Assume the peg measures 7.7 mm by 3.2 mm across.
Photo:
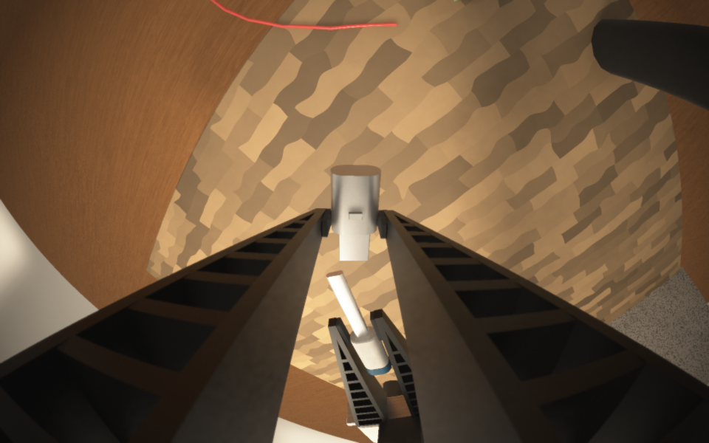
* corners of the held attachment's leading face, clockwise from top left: (339, 249), (367, 249), (368, 261), (338, 261)
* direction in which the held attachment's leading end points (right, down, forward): [-0.03, 0.84, 0.53]
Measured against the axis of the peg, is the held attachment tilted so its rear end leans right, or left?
right
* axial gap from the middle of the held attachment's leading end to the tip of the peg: 4.9 mm
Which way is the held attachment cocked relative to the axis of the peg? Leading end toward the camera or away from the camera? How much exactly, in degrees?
away, 7°
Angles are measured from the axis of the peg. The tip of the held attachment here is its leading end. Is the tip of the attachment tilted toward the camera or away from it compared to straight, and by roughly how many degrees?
Away from the camera, 7°
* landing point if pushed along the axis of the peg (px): (356, 264)
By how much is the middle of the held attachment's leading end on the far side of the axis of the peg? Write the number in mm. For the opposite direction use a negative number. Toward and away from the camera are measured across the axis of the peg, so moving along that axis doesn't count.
0.3
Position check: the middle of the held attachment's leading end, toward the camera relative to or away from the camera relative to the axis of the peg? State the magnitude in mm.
away, 0.3 mm
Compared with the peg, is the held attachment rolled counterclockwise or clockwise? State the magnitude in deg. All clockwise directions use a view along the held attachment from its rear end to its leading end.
counterclockwise, 3°
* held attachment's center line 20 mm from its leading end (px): (354, 214)
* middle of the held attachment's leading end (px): (353, 255)
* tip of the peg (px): (334, 273)
